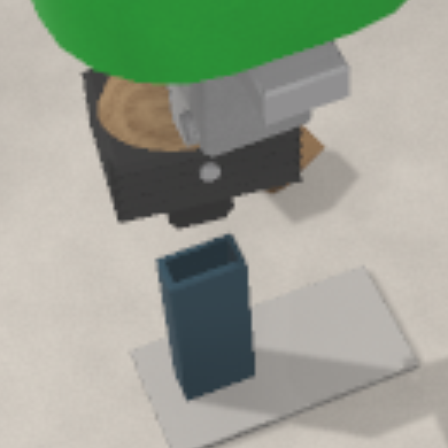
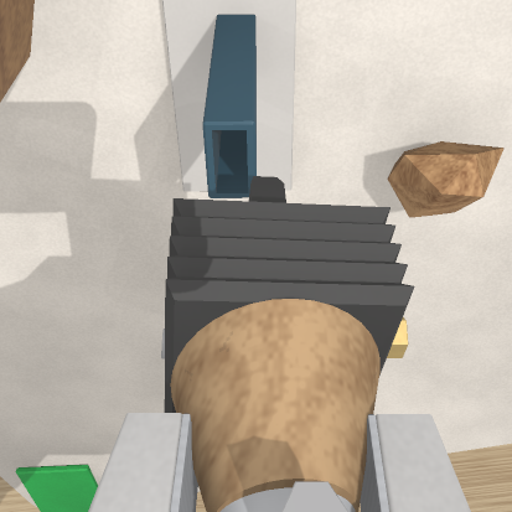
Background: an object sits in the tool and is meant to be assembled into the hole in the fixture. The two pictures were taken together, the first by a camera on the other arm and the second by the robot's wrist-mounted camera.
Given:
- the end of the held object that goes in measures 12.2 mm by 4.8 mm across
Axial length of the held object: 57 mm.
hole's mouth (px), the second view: [230, 163]
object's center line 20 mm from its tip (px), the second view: [269, 303]
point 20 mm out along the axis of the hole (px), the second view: [225, 252]
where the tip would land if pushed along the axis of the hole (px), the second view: [262, 172]
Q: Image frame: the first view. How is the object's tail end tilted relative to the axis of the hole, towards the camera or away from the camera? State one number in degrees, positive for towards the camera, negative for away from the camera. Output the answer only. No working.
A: -2.7
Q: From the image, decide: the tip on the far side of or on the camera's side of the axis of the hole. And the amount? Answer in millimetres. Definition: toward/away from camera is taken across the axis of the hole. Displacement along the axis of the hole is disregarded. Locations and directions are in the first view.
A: 5.4 mm to the far side
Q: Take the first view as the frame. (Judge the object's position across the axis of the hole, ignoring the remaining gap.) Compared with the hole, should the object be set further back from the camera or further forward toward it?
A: Further forward
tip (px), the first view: [199, 216]
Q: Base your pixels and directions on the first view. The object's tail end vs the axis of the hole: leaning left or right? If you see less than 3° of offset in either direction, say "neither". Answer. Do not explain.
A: neither
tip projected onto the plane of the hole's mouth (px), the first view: [201, 237]
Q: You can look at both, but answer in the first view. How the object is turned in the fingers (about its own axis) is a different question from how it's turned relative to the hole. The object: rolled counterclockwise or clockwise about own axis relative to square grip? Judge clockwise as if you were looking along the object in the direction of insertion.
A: clockwise
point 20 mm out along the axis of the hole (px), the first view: [193, 195]
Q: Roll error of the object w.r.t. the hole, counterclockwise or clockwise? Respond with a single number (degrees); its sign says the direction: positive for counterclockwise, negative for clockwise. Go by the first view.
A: -6.2
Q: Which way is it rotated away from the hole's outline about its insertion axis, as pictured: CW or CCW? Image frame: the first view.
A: CW
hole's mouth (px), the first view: [201, 260]
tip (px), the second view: [262, 198]
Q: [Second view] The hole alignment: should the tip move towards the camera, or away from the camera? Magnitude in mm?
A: 1.8 mm towards
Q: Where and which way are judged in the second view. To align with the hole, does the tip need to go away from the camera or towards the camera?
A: towards
